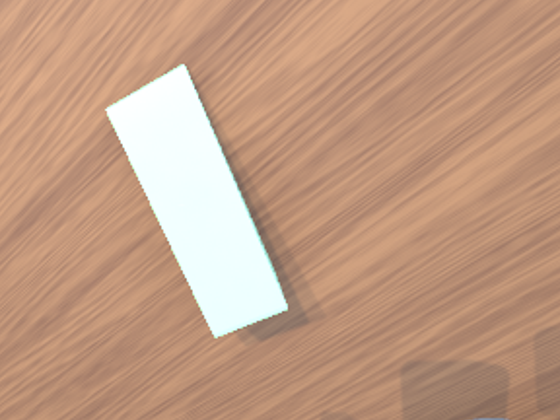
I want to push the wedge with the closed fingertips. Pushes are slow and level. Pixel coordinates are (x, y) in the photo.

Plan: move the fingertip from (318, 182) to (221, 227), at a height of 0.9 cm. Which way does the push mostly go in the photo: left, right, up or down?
left

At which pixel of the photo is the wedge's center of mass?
(213, 234)

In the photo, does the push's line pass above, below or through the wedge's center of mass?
Through it

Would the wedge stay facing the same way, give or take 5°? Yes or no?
Yes
